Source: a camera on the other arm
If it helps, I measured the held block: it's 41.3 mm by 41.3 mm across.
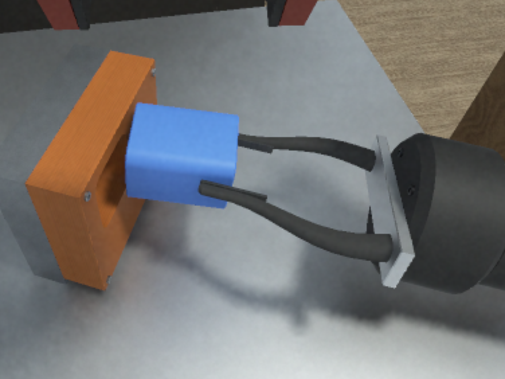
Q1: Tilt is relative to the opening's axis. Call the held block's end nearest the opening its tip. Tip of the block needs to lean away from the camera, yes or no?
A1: Yes
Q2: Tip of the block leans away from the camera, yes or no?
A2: No
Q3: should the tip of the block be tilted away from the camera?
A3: yes
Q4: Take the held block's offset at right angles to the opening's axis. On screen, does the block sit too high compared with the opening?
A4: Yes
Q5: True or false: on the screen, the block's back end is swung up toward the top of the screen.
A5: True
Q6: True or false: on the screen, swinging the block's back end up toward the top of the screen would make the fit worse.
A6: True
